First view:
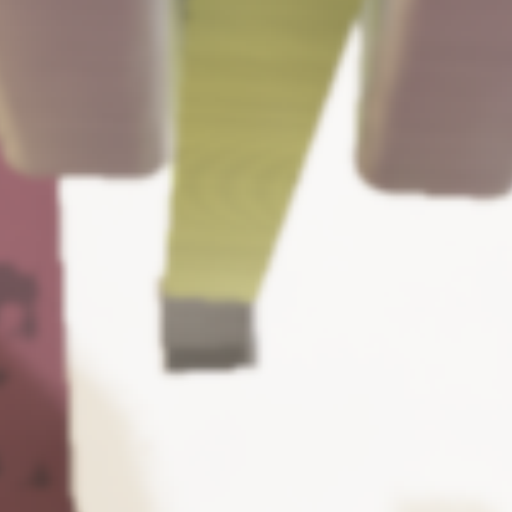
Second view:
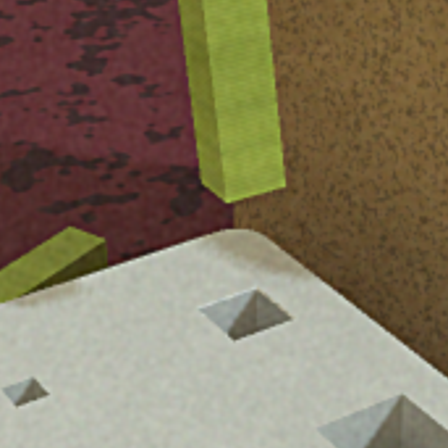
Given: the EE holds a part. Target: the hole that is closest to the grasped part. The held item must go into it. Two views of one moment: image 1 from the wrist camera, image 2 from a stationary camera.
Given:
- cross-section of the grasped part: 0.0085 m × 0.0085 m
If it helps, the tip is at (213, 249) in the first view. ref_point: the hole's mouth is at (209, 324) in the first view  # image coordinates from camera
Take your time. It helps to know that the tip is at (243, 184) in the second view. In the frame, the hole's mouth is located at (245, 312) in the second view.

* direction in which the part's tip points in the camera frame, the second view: [0.12, 0.90, 0.42]
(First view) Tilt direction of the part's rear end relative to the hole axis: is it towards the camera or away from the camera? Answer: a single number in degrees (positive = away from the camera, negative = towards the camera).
-7
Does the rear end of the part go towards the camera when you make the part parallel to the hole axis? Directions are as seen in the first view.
no
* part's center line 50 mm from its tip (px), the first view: (249, 73)
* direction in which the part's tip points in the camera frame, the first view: [0.01, 0.06, 1.00]
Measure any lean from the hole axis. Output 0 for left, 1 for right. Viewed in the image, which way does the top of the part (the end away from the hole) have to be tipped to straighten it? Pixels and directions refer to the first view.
0
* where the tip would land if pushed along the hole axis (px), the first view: (208, 321)
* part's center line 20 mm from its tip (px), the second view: (226, 39)
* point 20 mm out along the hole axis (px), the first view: (213, 254)
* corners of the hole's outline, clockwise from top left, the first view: (156, 279), (256, 274), (262, 370), (161, 375)
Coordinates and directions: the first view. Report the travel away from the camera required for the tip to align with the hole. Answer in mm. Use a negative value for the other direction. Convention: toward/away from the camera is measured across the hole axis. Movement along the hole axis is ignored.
0
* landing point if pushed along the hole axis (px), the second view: (246, 313)
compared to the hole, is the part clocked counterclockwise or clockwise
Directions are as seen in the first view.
clockwise
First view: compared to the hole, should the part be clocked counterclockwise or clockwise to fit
counterclockwise
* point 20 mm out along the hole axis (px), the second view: (242, 185)
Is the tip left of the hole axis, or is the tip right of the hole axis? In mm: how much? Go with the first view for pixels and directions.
0 mm
